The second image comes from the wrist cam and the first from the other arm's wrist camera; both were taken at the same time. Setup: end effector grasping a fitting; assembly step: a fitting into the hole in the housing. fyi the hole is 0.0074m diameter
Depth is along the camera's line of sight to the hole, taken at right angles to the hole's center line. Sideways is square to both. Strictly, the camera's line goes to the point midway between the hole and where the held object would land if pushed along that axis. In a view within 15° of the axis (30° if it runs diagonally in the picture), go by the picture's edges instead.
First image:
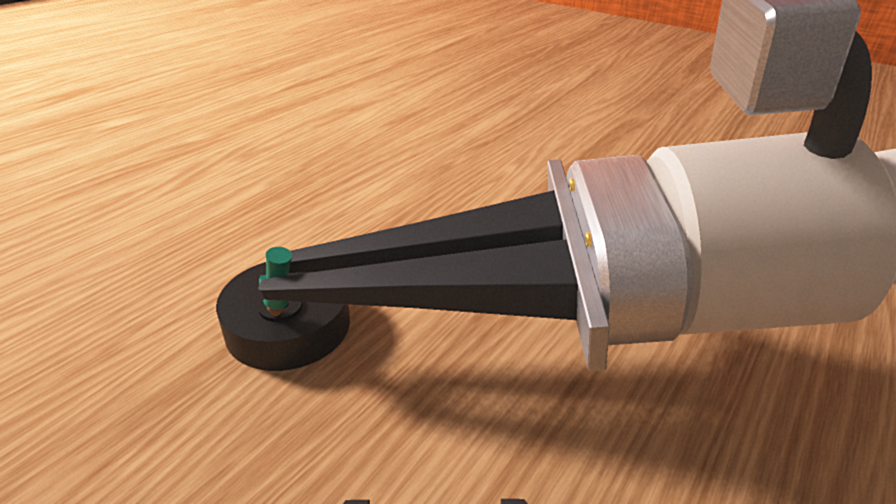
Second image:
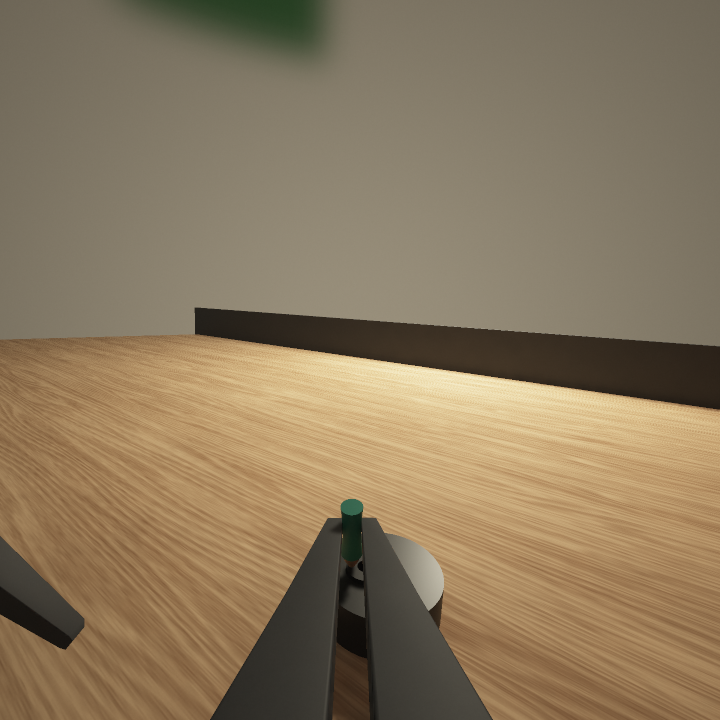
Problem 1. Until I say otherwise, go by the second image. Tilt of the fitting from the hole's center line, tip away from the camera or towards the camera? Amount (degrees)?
Away, 12 degrees
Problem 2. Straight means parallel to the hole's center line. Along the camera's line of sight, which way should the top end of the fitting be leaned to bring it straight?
Away from the camera
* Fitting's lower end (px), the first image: x=275, y=313
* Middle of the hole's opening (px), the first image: x=280, y=303
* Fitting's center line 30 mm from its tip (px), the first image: x=278, y=260
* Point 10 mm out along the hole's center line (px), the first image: x=276, y=286
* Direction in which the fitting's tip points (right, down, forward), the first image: [-0.23, 0.75, 0.62]
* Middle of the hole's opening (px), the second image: x=365, y=566
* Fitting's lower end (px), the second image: x=351, y=564
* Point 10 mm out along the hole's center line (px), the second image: x=366, y=546
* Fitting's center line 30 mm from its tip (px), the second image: x=351, y=511
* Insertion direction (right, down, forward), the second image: [-0.06, 0.99, 0.14]
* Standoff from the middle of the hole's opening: 0.5 mm
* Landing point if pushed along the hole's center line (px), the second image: x=351, y=565
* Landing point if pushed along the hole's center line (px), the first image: x=275, y=314
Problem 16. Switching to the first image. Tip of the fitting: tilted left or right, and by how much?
Left by 10°
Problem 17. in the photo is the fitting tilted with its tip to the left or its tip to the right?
left
